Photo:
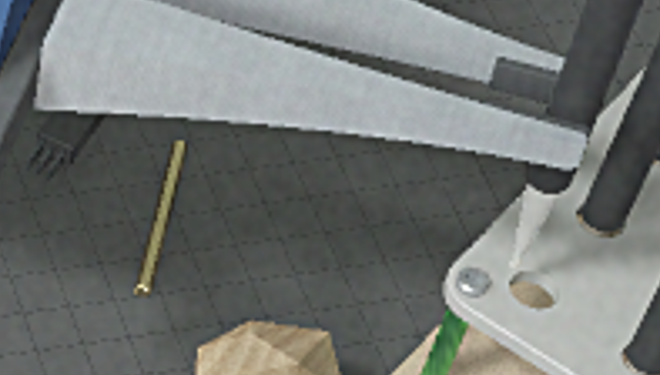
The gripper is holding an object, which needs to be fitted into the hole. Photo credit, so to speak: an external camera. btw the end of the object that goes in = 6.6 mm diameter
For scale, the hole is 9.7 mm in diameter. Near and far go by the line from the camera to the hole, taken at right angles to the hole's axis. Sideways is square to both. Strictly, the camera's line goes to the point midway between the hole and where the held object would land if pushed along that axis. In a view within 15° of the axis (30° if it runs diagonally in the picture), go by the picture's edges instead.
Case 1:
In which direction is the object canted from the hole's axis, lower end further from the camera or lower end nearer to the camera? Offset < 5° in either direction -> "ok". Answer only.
further
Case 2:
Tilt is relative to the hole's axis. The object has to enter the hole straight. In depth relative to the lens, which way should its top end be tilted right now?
Away from the lens
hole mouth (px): (534, 289)
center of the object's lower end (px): (514, 265)
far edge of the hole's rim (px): (541, 272)
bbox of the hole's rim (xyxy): [509, 270, 559, 309]
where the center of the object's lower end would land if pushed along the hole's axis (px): (507, 281)
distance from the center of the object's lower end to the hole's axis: 5.3 mm
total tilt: 9°
